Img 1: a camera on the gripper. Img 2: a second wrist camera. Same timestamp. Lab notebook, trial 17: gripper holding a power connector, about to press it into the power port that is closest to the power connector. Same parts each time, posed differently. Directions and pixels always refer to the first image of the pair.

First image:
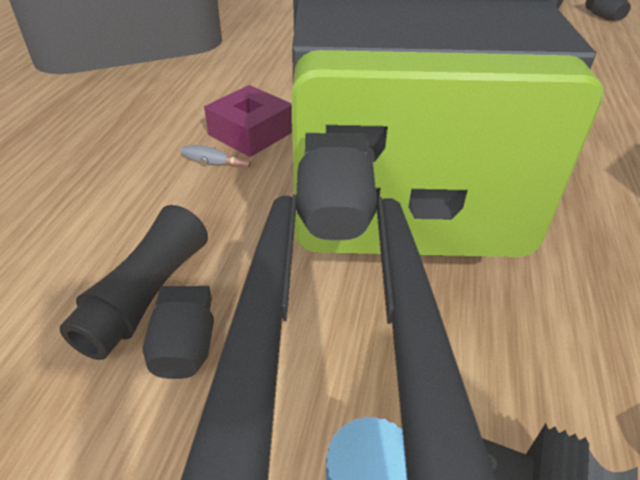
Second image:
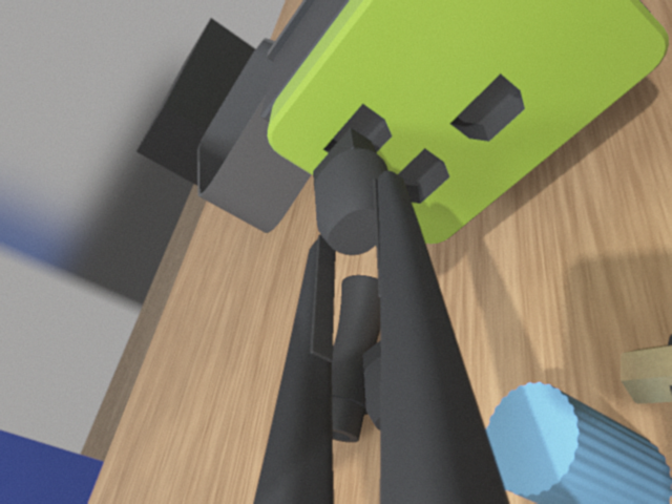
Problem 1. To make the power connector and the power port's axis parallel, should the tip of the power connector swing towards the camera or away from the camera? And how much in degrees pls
away, 5°
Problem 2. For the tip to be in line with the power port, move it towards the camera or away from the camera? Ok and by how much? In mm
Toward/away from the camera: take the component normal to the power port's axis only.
0.0 mm
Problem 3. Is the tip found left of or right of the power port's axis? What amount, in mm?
left, 5.9 mm

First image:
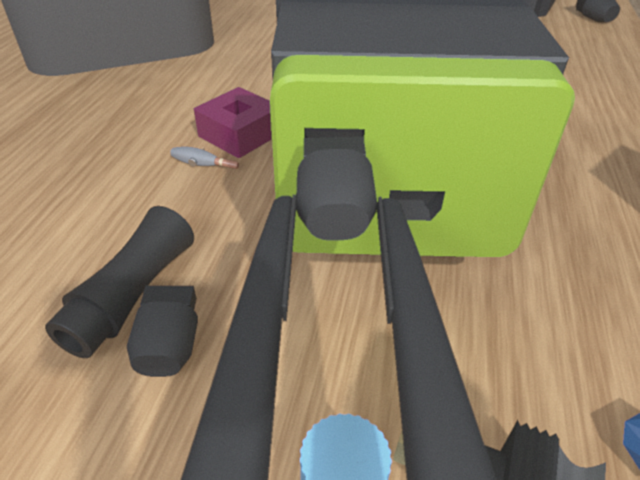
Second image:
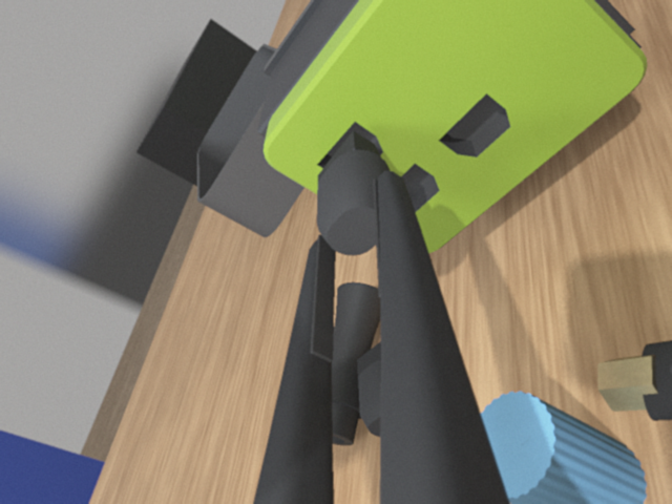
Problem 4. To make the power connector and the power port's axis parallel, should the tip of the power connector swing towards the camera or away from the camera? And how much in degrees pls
away, 1°
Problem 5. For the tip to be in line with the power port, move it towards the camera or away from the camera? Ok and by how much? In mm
away, 0.1 mm
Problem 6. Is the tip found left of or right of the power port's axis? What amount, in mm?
0.0 mm

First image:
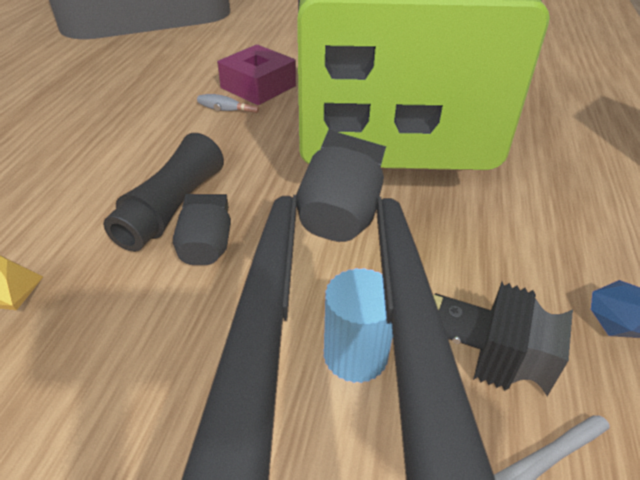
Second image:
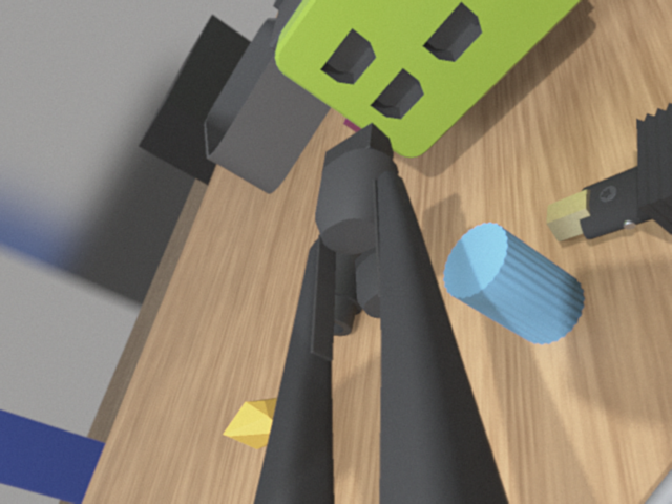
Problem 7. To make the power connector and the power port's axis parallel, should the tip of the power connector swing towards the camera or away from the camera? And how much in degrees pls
away, 2°
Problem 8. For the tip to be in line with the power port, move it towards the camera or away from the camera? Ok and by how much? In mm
towards, 4.2 mm
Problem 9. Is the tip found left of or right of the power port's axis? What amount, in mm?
left, 0.3 mm

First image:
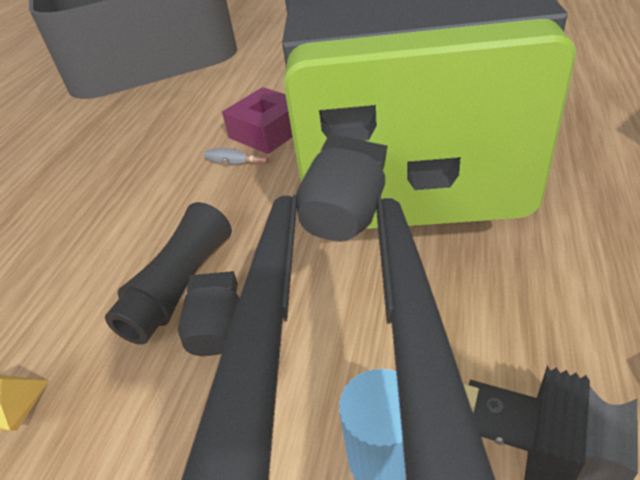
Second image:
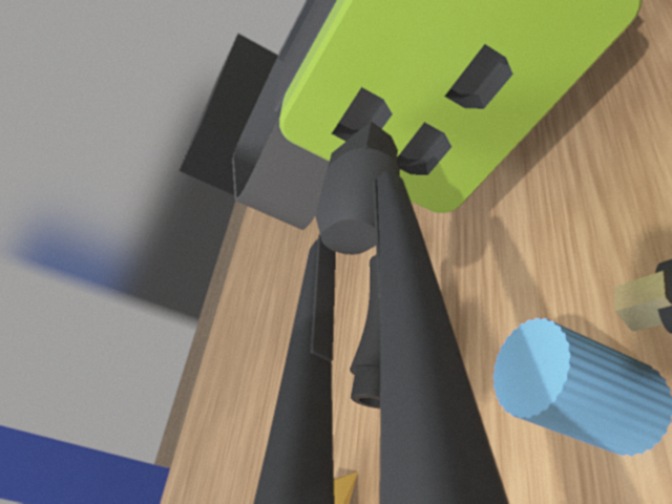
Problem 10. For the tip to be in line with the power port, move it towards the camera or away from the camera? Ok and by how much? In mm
away, 0.5 mm
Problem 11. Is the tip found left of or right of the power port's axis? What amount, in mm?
right, 2.0 mm

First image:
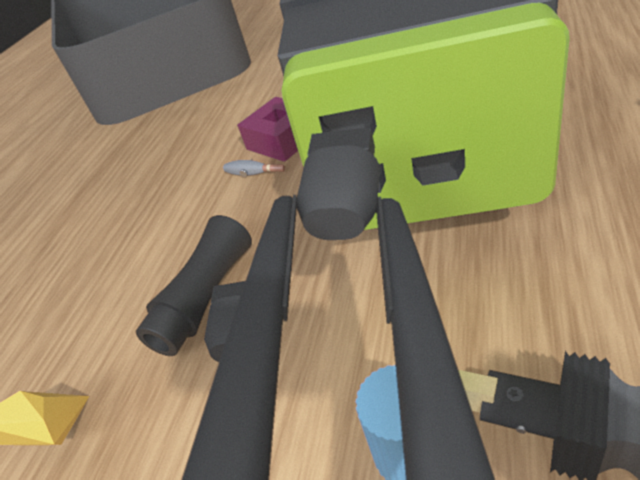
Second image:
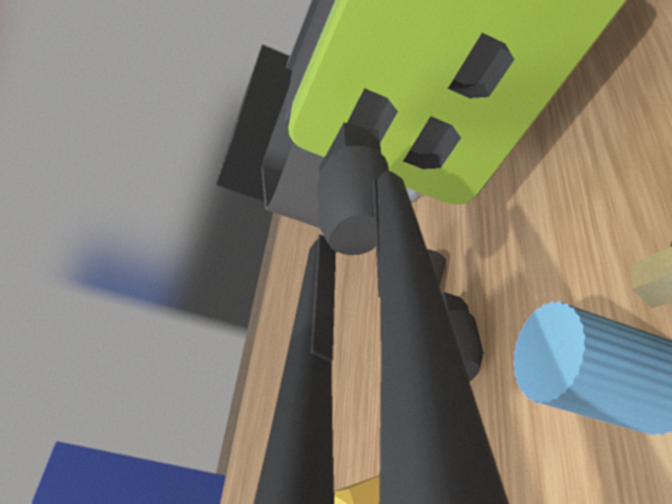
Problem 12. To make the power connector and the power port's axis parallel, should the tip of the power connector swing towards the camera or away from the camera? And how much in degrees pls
away, 8°
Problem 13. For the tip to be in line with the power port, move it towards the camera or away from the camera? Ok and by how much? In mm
away, 6.0 mm
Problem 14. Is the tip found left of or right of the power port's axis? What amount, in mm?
left, 1.3 mm
